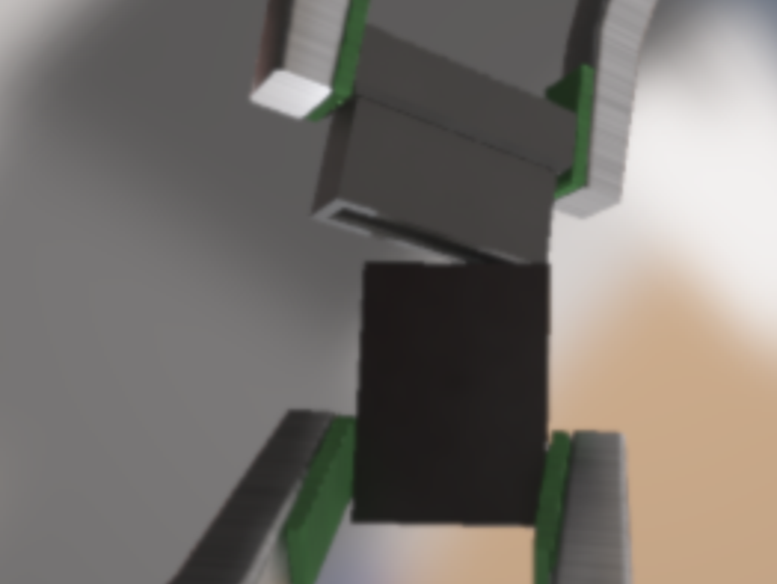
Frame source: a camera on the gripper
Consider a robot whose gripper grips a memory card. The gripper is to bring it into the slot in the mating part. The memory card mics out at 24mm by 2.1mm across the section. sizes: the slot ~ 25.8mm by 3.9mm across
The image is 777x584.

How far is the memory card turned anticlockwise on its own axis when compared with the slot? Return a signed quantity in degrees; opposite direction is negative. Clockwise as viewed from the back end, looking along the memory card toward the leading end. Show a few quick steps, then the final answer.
Across its leading end, its midline runs from [365, 261] to [551, 263]
Matched to the slot, that would run from [370, 258] to [536, 266]
So it's rolled about 38° anticlockwise
Answer: 38

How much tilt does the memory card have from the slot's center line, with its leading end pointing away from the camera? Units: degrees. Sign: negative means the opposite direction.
-16

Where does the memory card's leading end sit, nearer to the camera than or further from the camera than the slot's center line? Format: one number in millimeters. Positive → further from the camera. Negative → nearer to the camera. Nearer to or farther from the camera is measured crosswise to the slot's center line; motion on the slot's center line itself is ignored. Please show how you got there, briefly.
Leading end at [457, 262], slot at [433, 243]
Gap along the axis ≈ 1.5 mm
Pushed straight in, it lands at [459, 251]
Its miss has a component of 4.3 px further from the camera
Scale that way ≈ 2.72 px/mm
Offset = 4.3 / 2.72 = 1.6 mm
Answer: 1.6

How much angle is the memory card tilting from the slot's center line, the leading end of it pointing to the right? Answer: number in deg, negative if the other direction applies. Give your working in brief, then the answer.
Leading end at [457, 262]
30 mm back along its center line: [449, 508]
If it were straight, that would be at [422, 509]
The difference has a component of 28.3 px to the right
At about 8.48 px/mm, that's 28.3 / 8.48 = 3.3 mm
Its back end leans asin(3.3 / 30) = 6° that way, so its leading end points to the left
Answer: -6

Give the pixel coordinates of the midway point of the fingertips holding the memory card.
[454, 452]

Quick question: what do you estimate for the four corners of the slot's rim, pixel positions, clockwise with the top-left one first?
[332, 218], [346, 209], [525, 266], [509, 273]

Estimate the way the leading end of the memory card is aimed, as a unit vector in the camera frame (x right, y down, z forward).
[0.01, -0.99, 0.17]

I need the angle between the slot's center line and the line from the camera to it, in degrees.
70

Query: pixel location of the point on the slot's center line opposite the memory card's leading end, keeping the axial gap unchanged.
[431, 254]
